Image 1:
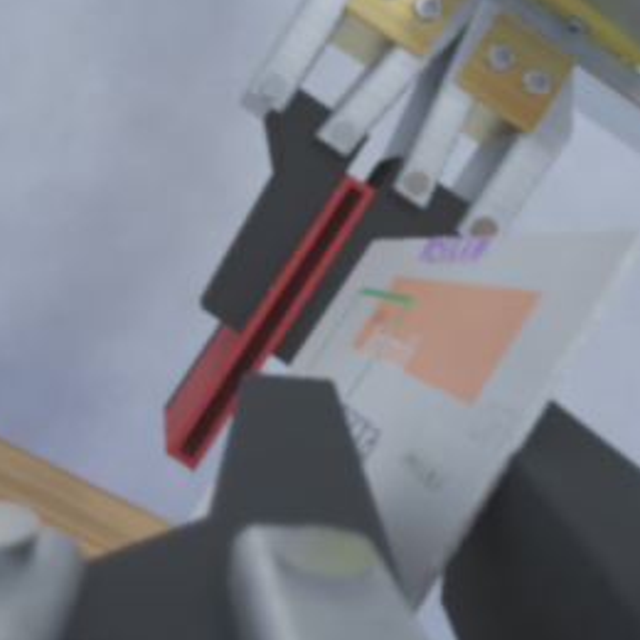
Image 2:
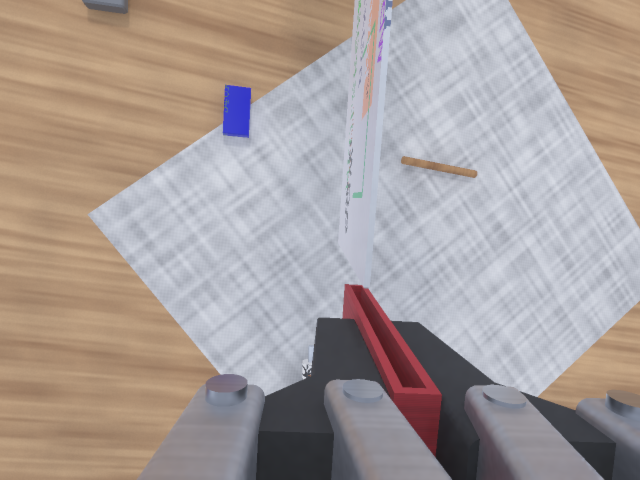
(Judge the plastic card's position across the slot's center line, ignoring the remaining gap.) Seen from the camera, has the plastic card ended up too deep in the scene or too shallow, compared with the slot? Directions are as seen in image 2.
Too deep
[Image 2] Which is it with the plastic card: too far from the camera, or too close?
Too far from the camera, 5.8 mm.
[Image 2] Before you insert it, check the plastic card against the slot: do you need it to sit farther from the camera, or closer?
Closer
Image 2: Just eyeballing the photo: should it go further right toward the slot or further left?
It should go further right.
